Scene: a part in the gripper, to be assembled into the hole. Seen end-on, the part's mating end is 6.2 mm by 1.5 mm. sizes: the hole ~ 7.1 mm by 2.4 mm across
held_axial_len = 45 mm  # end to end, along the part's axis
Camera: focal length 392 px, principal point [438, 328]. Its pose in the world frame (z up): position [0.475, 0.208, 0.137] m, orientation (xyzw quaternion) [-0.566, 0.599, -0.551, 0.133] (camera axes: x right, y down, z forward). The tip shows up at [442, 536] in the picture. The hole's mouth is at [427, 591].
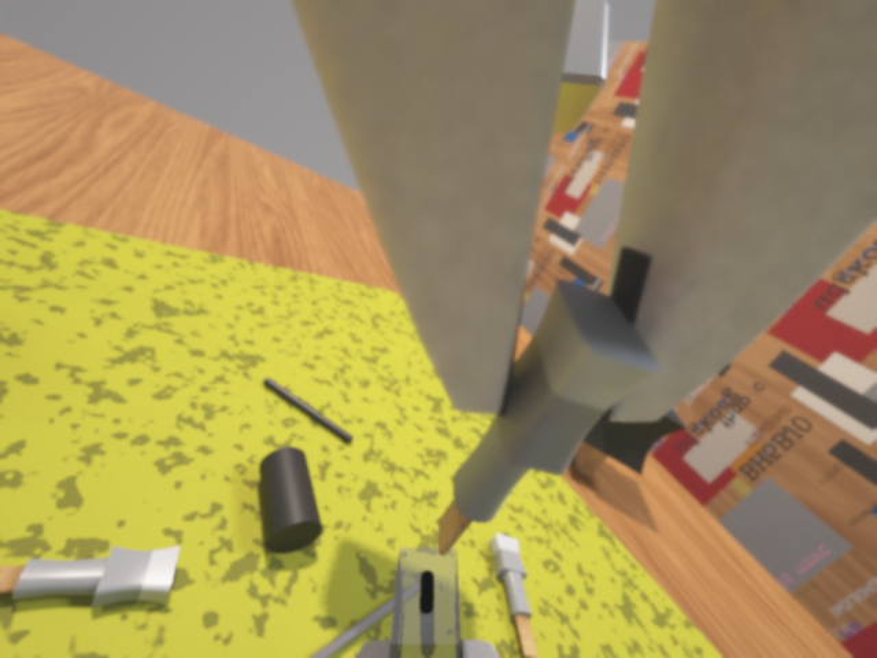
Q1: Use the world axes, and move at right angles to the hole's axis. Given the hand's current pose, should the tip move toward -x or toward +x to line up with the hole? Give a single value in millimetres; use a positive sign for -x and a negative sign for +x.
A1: 1.5
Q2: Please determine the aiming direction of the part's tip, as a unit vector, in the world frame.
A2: [0.14, -0.19, -0.97]
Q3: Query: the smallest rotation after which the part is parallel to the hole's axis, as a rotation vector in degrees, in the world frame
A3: [-16, 14, -5]
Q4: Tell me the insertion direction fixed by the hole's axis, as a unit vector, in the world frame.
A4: [-0.12, -0.45, -0.88]
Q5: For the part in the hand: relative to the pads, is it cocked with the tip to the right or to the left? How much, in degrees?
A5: Left, 16°
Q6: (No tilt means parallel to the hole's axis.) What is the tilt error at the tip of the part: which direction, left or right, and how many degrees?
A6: Left, 20°
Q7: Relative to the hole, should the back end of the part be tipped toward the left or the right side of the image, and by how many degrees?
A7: Toward the left side, 20 degrees
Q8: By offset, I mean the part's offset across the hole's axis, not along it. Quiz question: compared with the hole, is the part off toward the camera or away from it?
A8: Away from it
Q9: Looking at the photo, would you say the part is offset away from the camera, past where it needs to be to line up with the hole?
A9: Yes
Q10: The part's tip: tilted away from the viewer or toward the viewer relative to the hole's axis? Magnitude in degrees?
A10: Away, 10°
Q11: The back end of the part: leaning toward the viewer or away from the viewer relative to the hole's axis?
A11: Toward
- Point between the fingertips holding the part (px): [548, 407]
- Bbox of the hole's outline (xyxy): [419, 570, 434, 614]
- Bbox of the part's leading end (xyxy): [437, 517, 447, 557]
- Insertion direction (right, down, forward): [0.00, 0.89, 0.45]
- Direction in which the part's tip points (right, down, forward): [-0.34, 0.76, 0.56]
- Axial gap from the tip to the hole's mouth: 10.5 mm
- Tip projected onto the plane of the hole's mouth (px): [442, 576]
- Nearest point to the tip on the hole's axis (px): [426, 551]
